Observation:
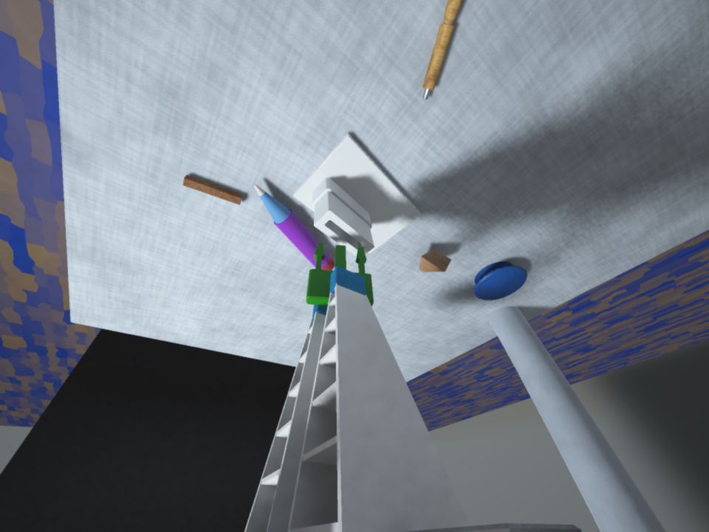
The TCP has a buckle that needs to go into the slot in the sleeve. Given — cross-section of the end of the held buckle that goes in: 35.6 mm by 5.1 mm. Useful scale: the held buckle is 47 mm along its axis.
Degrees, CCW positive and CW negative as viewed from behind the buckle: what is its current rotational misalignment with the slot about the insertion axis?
37°
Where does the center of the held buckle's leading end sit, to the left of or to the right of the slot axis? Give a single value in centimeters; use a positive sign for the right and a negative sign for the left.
-0.5
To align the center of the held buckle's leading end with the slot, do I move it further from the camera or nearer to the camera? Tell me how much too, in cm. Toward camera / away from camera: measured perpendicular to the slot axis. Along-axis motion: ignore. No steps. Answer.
Nearer, 0.4 cm
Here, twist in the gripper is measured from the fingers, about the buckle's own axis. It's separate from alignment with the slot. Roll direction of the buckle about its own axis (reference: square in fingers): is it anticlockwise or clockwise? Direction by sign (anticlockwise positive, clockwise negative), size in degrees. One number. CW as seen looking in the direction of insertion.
22
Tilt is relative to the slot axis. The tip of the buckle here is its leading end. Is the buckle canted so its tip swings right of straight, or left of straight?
Right
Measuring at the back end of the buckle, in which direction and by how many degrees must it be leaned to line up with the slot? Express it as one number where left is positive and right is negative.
-4°
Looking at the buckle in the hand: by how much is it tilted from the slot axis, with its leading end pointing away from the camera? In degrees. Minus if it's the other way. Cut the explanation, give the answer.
-4
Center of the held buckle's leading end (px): x=340, y=247
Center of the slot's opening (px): x=345, y=236
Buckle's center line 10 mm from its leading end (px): x=340, y=257
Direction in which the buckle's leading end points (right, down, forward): [-0.02, -0.76, 0.65]
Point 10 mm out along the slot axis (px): x=346, y=245
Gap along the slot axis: 0.7 cm
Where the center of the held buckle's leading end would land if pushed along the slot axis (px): x=339, y=241
